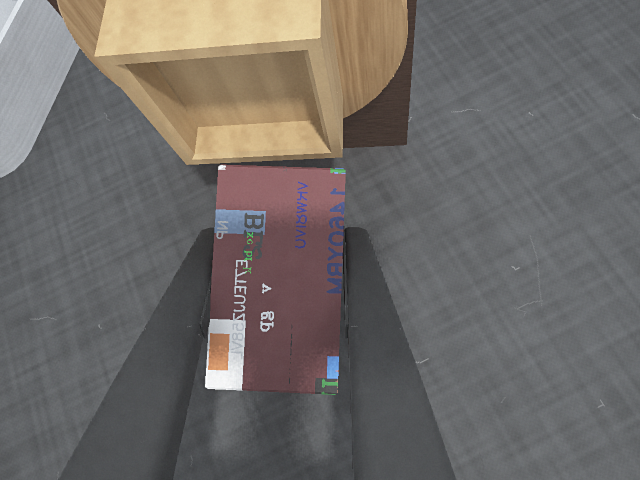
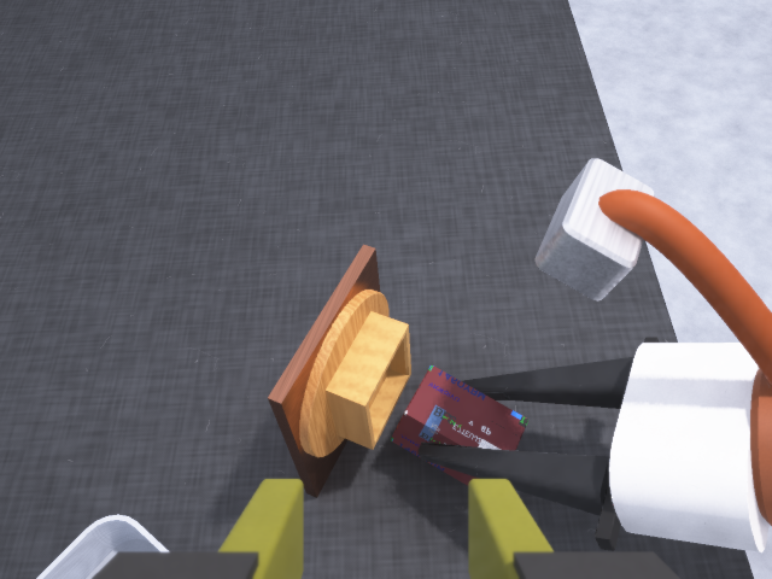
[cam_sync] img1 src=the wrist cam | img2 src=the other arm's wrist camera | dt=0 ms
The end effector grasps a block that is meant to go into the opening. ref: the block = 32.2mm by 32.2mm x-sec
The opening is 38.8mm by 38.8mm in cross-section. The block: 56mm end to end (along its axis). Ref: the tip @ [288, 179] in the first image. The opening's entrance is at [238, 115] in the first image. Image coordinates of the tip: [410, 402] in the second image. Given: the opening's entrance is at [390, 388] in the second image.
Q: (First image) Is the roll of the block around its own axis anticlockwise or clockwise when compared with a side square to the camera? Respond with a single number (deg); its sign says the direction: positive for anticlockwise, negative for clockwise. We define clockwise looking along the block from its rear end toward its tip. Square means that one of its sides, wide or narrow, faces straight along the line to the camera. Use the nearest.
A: 6.1
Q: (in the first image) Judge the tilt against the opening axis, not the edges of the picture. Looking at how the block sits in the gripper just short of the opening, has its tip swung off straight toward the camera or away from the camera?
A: Its tip has swung 13.9° toward the camera.
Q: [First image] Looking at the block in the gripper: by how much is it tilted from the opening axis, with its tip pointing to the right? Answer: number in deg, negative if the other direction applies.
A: -0.9
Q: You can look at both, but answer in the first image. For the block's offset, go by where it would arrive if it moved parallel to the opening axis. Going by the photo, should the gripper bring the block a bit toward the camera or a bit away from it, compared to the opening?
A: A bit toward the camera, 21 mm.
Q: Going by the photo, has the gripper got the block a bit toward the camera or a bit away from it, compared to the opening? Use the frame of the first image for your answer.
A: A bit away from the camera, 21 mm.
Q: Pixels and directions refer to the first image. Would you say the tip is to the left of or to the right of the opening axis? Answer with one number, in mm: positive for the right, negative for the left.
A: 14
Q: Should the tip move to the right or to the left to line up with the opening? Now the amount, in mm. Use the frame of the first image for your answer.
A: Left, 14 mm
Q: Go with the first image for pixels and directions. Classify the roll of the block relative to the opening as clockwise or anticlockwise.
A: Clockwise
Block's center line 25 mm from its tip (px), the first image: [284, 267]
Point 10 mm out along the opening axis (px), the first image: [235, 151]
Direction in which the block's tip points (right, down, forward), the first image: [0.04, -1.00, 0.09]
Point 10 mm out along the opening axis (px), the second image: [409, 395]
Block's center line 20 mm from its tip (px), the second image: [444, 422]
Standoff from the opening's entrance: 6 mm
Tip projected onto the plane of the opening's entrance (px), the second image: [399, 398]
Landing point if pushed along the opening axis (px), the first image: [289, 160]
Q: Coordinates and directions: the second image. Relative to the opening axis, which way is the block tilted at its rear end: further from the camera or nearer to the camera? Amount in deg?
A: Further, 11.1°
